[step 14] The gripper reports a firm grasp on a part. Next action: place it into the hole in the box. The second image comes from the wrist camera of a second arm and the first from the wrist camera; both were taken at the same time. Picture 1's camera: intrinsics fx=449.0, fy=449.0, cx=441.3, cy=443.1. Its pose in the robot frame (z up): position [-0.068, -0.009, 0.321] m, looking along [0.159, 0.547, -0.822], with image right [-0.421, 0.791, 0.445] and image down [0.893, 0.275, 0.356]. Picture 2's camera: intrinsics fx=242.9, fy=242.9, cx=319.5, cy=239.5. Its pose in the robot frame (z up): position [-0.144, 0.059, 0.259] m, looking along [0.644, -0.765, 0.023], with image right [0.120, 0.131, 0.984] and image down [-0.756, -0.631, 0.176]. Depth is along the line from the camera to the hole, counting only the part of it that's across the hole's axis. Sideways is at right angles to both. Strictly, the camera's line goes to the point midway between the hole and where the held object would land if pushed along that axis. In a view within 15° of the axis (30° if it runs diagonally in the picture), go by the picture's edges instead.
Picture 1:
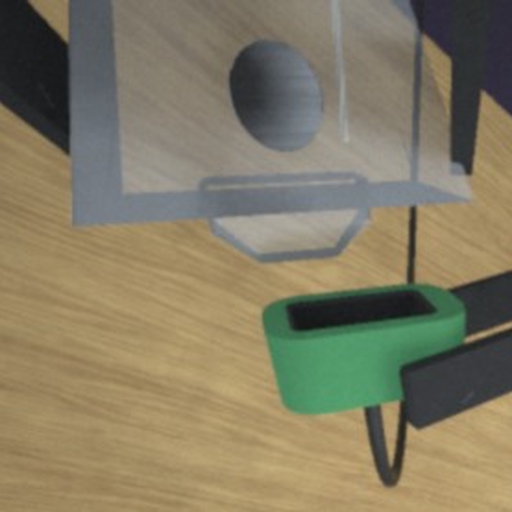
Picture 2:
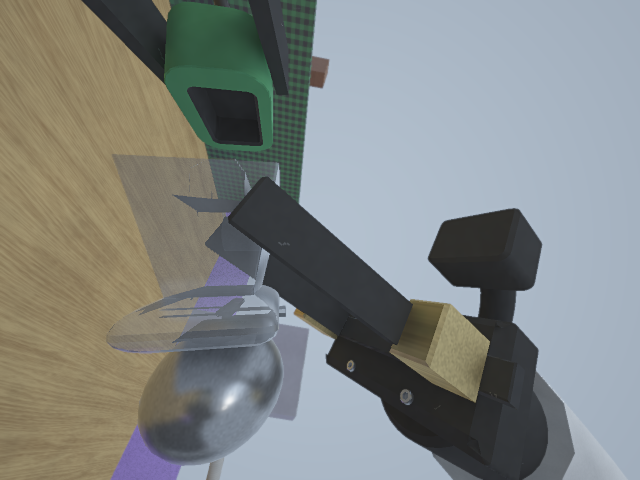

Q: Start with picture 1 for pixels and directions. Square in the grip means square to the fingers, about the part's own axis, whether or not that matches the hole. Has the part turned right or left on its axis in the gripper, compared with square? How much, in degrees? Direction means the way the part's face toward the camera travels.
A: Right, 20°
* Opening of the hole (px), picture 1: x=360, y=308
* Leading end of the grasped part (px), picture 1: x=298, y=255
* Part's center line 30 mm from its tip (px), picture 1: x=260, y=48
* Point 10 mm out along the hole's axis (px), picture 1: x=354, y=257
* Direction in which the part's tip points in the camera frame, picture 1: [0.01, 0.81, 0.59]
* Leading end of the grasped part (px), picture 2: x=227, y=167
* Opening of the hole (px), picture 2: x=231, y=122
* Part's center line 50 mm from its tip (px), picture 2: x=223, y=315
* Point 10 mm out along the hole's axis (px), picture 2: x=231, y=153
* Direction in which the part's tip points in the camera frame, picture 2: [-0.02, -0.99, 0.10]
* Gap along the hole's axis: 10.5 mm
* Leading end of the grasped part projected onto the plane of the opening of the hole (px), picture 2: x=227, y=138
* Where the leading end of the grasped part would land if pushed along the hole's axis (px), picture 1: x=308, y=309
